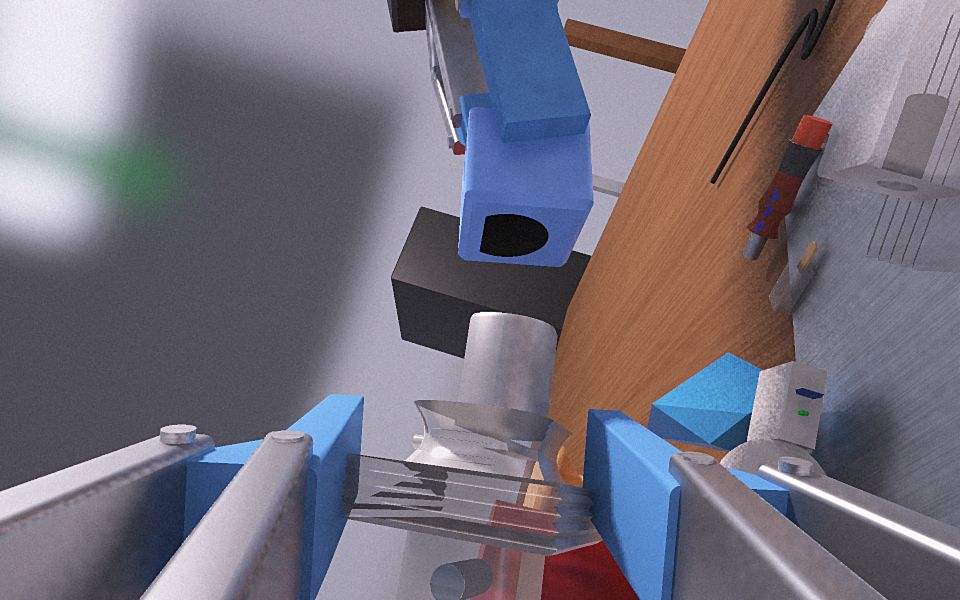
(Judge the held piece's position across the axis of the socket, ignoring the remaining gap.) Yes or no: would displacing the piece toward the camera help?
No
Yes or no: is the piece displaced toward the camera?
Yes
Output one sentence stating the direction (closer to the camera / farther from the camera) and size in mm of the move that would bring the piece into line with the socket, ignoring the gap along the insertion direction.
Move it 12.3 mm farther from the camera.
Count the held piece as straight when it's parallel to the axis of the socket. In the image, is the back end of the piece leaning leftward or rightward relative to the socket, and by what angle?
Leftward, 6°
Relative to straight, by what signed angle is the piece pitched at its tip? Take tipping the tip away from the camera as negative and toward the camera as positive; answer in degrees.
+7°
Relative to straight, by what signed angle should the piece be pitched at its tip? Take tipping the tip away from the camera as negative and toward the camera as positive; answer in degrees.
-7°
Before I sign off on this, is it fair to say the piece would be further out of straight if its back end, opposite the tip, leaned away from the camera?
Yes
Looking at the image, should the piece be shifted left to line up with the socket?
Yes
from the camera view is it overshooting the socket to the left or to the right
to the right
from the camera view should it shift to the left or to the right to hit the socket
to the left
